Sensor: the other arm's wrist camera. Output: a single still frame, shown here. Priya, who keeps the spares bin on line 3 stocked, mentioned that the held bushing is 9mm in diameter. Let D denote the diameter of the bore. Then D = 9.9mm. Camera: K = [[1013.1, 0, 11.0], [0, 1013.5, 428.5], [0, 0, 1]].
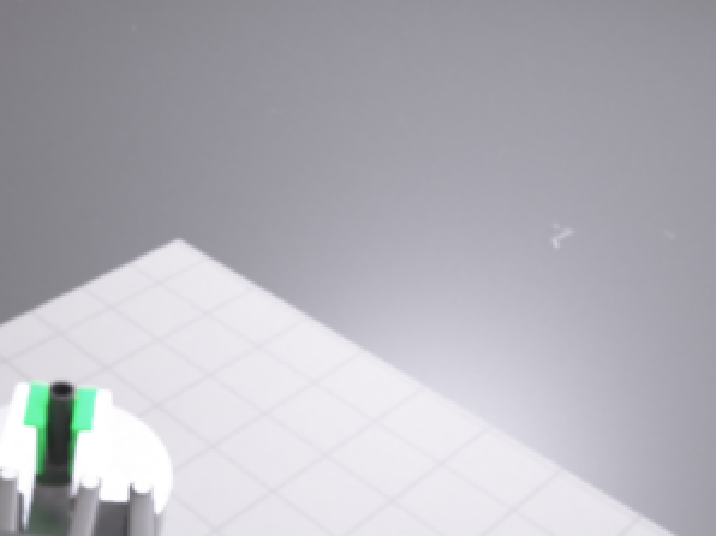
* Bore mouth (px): [54, 460]
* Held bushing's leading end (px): [59, 456]
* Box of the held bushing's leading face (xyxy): [45, 446, 72, 465]
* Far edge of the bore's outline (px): [55, 450]
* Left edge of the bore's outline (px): [39, 460]
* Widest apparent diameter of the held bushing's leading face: 27 px
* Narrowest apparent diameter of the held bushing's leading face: 19 px
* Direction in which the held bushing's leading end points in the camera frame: [0.00, 0.73, 0.69]
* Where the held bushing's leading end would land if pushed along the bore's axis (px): [58, 461]
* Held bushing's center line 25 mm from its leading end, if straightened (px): [61, 399]
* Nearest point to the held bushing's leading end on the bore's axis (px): [54, 455]
